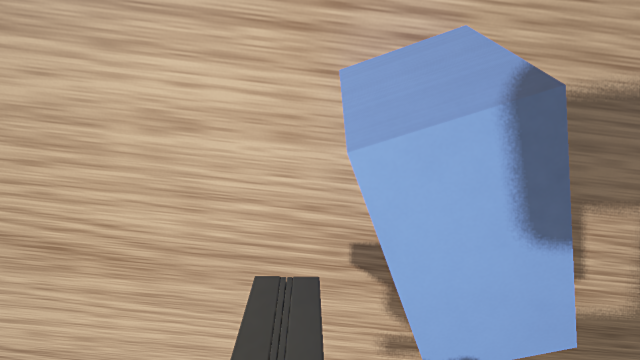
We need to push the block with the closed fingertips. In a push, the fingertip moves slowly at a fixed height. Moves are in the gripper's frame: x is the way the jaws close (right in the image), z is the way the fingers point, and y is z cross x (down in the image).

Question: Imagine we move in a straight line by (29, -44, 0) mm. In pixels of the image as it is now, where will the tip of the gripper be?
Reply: (415, 139)

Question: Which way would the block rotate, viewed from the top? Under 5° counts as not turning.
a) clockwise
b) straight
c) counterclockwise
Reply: a

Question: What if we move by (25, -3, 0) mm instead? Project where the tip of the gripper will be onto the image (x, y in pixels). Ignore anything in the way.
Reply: (381, 283)

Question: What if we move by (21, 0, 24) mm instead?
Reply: (361, 233)
